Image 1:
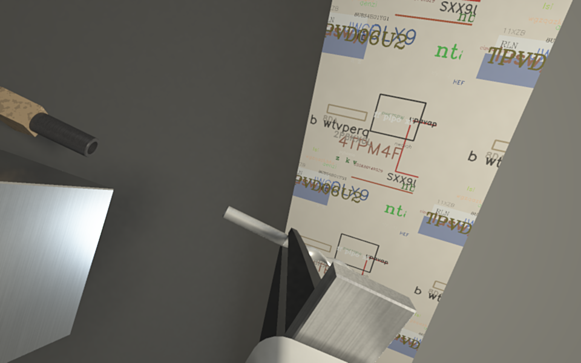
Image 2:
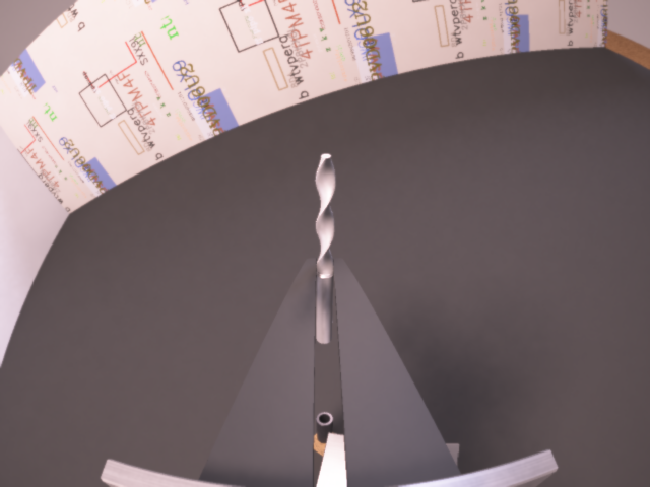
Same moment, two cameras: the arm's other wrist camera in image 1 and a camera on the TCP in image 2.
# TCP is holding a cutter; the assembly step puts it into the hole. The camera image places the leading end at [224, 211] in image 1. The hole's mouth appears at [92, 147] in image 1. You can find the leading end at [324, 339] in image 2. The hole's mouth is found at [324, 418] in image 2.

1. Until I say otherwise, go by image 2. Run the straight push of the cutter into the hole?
Yes. It's lined up and straight, so guide it straight in.
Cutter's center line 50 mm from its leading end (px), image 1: [297, 246]
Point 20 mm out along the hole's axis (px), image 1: [127, 164]
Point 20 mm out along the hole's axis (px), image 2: [324, 403]
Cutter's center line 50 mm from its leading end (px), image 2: [325, 254]
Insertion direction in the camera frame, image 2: [0.00, 0.88, 0.47]
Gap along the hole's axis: 80.5 mm
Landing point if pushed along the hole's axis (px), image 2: [324, 418]
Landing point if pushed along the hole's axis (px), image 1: [92, 147]
